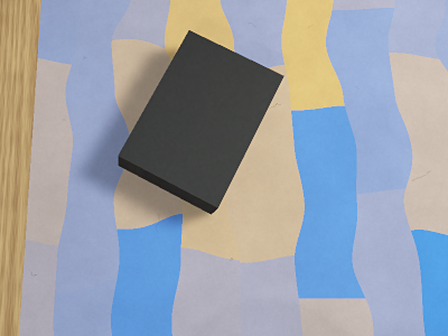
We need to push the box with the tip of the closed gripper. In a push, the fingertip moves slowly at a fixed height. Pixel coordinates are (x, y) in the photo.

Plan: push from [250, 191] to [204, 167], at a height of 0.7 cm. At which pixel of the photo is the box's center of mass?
[200, 121]

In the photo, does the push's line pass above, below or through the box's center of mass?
Below it

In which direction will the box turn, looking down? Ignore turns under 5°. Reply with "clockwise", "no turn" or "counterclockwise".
clockwise
